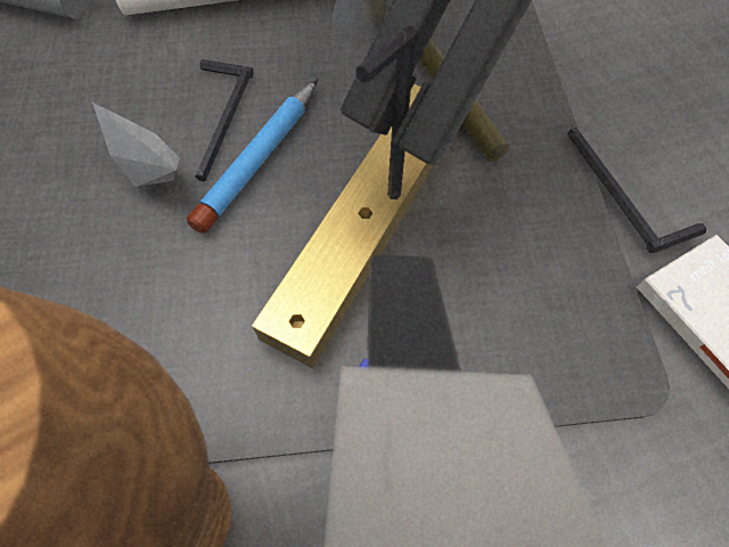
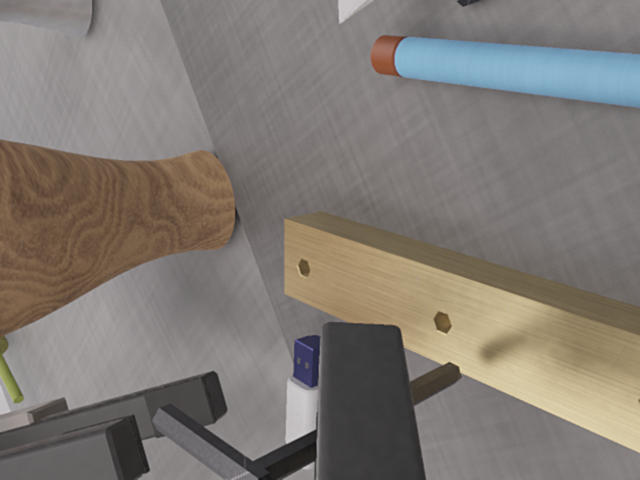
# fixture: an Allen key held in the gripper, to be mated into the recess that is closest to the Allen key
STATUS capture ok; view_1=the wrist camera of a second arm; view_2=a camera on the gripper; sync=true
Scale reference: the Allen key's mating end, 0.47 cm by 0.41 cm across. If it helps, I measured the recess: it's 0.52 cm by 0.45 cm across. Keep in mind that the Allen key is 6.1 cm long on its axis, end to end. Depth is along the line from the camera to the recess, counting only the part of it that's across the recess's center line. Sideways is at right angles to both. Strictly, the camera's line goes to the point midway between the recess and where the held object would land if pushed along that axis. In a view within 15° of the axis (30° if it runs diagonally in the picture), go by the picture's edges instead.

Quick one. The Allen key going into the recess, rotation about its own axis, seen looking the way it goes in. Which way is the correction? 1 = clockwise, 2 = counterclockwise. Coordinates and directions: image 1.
2

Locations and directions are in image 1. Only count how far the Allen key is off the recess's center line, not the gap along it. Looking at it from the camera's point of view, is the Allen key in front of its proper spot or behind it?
behind

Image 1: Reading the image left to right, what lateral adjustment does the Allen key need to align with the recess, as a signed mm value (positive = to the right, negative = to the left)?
-9.6 mm

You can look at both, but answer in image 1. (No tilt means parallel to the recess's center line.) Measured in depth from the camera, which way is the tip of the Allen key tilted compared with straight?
Toward the camera

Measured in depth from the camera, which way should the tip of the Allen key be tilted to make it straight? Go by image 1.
Away from the camera

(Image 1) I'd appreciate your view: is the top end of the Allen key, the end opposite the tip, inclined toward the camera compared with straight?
No
